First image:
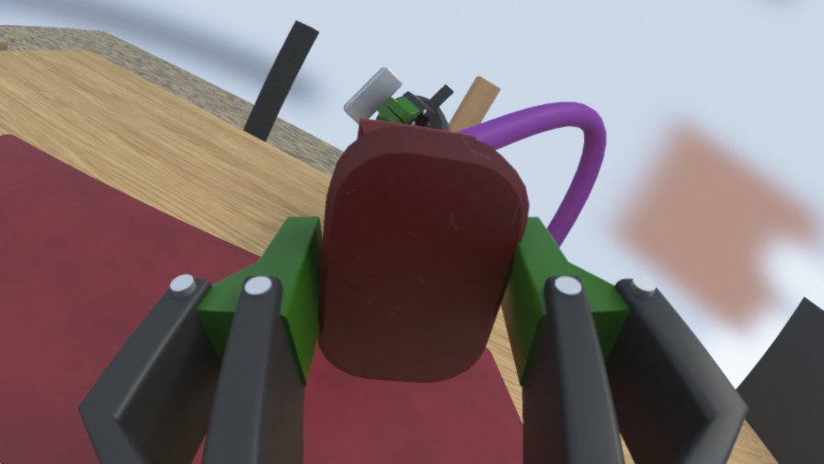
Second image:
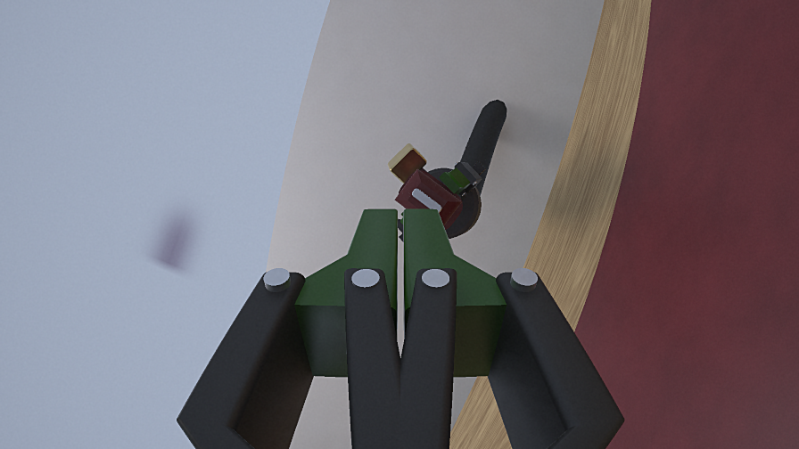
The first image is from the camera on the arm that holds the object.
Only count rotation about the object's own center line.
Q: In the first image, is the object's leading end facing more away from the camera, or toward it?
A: Away
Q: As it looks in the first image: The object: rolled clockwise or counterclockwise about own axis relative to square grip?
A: Clockwise
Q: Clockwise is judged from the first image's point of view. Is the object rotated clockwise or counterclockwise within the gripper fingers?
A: Clockwise
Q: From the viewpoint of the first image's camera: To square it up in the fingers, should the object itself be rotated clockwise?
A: No
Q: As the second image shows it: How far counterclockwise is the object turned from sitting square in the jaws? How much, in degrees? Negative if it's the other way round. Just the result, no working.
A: 10
